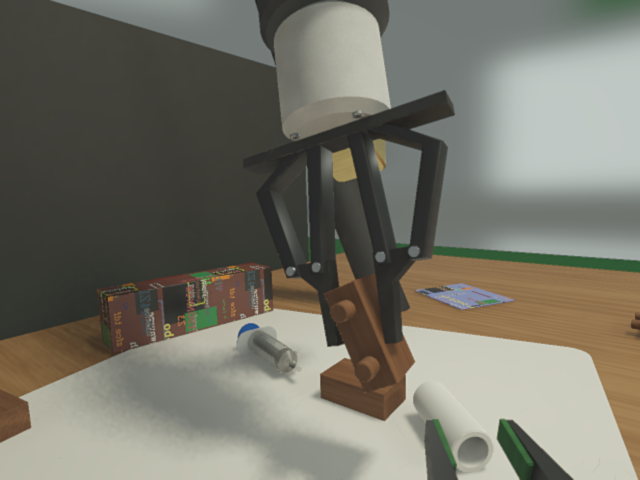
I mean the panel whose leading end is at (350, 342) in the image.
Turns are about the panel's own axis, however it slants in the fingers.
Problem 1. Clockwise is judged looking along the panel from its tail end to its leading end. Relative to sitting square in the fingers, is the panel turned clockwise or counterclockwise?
clockwise
